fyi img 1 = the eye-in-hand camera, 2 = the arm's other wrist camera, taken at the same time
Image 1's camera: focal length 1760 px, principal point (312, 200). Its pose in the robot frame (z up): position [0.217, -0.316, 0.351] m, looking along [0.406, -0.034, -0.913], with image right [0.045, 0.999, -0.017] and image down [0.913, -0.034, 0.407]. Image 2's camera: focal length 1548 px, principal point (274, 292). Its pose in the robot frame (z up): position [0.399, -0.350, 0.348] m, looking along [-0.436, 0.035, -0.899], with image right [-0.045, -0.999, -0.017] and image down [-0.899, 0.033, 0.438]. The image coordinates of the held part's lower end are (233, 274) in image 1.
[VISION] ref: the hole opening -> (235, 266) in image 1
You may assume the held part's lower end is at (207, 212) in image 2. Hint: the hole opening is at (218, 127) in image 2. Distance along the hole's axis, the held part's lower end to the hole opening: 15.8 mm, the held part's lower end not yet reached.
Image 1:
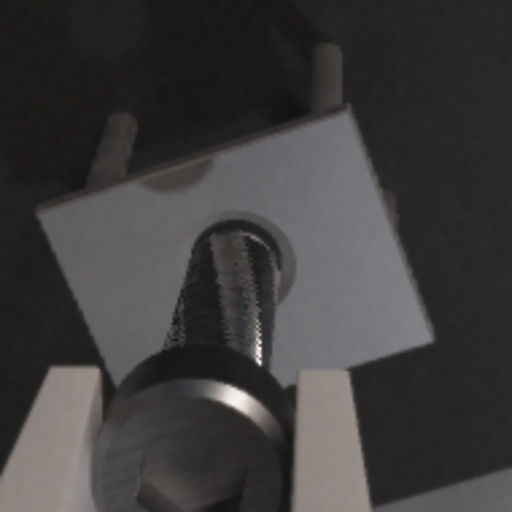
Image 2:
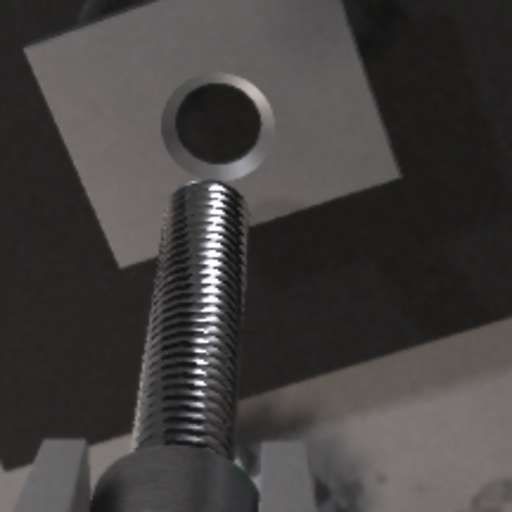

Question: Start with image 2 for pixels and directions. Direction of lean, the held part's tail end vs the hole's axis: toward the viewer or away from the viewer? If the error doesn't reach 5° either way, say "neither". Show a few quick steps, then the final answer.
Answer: Leading end at (207, 212)
50 mm back along its center line: (182, 460)
If it were straight, that would be at (182, 391)
The difference has a component of 72.6 px away from the viewer
At about 7.76 px/mm, that's 72.6 / 7.76 = 9.4 mm
Its tail end leans asin(9.4 / 50) = 11° that way, so its leading end points toward the viewer
Final answer: away

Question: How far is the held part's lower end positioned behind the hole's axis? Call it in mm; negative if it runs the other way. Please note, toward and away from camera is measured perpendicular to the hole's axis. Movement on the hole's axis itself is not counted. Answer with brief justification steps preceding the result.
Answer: Image 2: leading end at (207, 212), hole at (218, 127)
Image 1: leading end at (233, 274), hole at (235, 266)
Let g be the gap along the axis, d the offset away from image 2's camera, and s the offset to the right in image 2
s ≈ 0.3 mm
In image 2 it looks 11.7 mm out along the axis: 0.34 g + 0.94 d = 11.7
In image 1 it looks 1.1 mm out along the axis: 0.44 g - 0.9 d - 0.02 s = 1.1
Solving: g = 16.1 mm, d = 6.6 mm
Final answer: +6.6
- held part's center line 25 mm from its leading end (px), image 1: (221, 333)
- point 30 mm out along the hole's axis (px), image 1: (221, 375)
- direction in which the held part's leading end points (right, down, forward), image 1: [0.01, -0.23, 0.97]
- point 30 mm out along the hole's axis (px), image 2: (206, 208)
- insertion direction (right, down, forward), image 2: [0.02, -0.44, 0.90]
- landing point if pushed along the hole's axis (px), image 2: (213, 170)
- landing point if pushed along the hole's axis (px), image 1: (240, 222)
